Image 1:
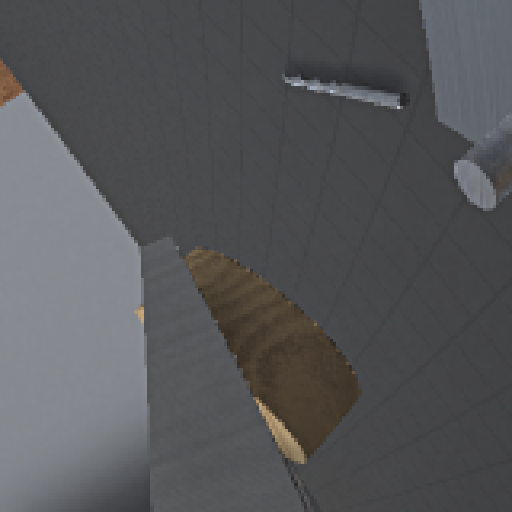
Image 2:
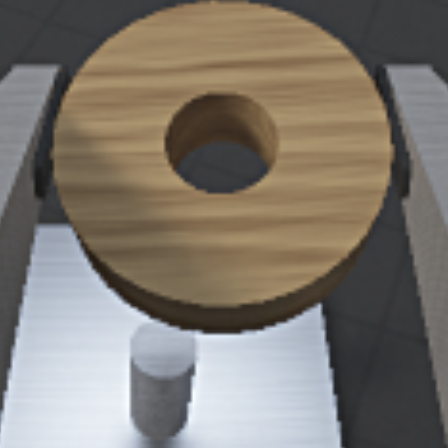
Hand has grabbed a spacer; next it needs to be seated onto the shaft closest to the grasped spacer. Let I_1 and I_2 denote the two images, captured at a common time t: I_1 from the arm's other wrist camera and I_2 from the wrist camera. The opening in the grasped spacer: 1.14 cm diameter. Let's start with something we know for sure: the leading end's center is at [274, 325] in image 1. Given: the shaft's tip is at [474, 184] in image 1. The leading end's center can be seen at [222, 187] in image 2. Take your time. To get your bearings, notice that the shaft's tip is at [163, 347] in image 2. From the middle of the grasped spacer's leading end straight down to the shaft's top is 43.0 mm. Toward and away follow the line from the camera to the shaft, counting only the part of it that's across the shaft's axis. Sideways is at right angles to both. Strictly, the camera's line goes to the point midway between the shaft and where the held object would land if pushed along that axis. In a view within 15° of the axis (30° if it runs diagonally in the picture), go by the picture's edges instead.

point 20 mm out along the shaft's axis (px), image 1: [390, 256]
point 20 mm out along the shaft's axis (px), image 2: [168, 283]
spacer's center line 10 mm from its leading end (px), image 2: [222, 150]
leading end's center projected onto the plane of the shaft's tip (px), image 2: [199, 350]
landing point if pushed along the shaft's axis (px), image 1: [475, 164]
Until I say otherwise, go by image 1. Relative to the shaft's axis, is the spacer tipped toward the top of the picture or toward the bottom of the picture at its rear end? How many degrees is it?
down, 13°
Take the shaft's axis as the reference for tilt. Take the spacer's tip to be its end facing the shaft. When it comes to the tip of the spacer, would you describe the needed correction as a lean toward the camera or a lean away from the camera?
Toward
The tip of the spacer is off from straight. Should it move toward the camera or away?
toward
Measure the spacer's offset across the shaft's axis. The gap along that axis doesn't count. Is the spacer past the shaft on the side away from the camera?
No
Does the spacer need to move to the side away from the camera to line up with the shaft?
Yes
